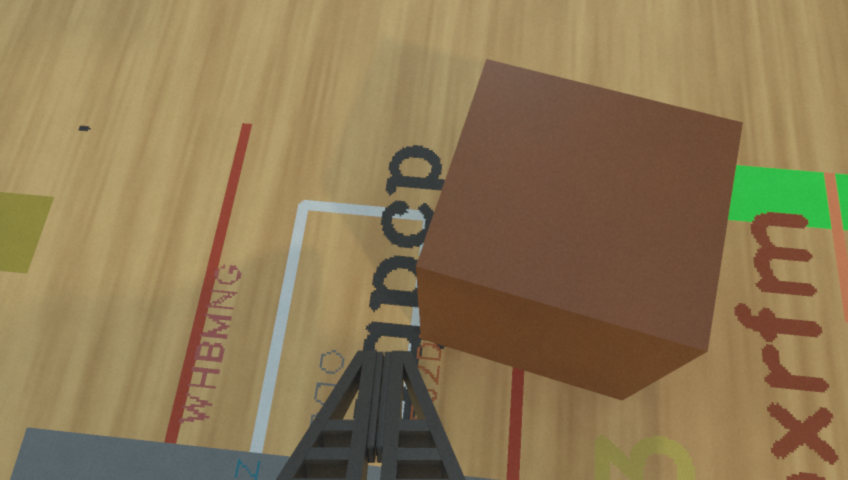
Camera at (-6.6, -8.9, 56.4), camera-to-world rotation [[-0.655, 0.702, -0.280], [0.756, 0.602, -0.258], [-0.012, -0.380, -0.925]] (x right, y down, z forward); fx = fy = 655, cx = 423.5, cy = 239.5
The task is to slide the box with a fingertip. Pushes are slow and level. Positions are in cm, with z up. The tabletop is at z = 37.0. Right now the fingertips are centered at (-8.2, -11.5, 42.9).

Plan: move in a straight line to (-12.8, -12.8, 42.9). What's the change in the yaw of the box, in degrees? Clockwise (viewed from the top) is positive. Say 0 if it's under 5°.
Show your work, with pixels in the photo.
The push goes from (384, 358) to (477, 172).
In the photo, it goes mostly up.
The center of mass is at (560, 245). Projected to the push's height, it's at (581, 200).
The push's line passes left of the center of mass.
Pushing up, left of the center of mass, turns it clockwise.
Answer: 29

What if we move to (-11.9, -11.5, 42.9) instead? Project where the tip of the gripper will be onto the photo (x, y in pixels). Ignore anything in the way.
(496, 233)

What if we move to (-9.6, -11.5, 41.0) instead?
(430, 329)

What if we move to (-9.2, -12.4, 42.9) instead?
(386, 296)
